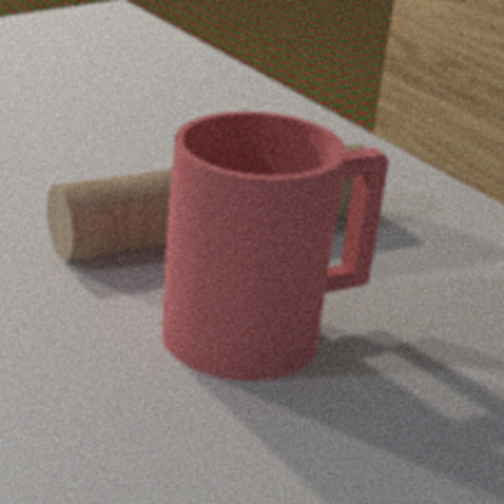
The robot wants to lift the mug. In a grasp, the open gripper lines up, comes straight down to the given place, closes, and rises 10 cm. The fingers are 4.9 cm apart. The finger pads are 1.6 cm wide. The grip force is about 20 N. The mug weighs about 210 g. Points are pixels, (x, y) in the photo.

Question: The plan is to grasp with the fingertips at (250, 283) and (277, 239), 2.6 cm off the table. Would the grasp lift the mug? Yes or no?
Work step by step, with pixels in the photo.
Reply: Way in: clear.
The fingers overlap it by 7.2 cm from their tips.
Width at the pads: 0.5 cm
Once gripped, the pads press on it head-on.
Weight: about 210 g
Center of mass: (260, 254), 3.0 cm horizontally from the middle of where it's gripped
The pads can hold that.
Answer: Yes
